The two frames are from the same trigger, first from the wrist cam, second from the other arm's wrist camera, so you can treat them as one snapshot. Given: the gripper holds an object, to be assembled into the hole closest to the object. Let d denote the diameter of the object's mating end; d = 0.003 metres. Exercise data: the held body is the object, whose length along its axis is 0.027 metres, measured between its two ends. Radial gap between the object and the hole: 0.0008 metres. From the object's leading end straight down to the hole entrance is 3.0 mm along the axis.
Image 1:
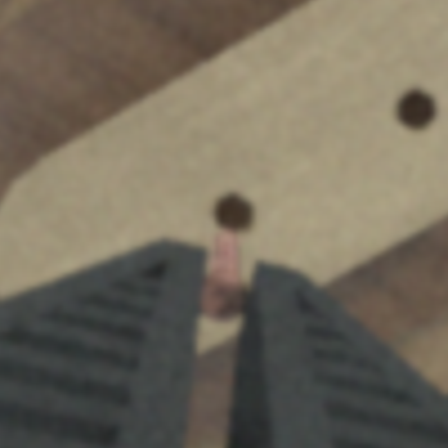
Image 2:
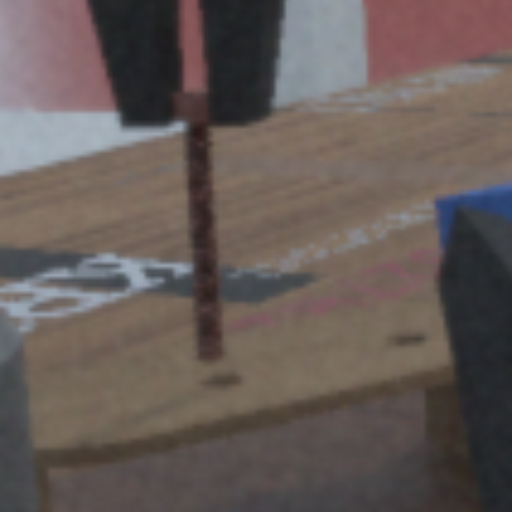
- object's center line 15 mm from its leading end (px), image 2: (202, 212)
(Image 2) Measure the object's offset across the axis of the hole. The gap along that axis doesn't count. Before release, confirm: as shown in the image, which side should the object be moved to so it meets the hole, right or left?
Right
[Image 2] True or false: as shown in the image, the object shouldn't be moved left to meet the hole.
True
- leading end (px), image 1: (226, 243)
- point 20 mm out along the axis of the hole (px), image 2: (206, 187)
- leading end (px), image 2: (211, 359)
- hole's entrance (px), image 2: (220, 380)
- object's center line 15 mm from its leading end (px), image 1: (224, 272)
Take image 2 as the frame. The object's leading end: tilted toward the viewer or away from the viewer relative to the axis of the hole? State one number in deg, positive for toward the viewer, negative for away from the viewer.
1
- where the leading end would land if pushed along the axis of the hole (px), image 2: (213, 387)
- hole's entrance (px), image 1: (233, 215)
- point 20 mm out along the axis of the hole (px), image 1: (228, 256)
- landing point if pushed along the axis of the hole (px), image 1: (227, 237)
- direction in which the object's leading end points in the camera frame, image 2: [0.06, 0.99, 0.16]
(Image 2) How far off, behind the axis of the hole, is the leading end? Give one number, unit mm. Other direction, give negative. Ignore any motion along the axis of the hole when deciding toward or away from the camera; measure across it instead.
-2.5
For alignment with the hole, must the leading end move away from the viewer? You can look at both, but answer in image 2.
yes
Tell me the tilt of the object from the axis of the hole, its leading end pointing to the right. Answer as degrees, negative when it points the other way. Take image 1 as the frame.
-1
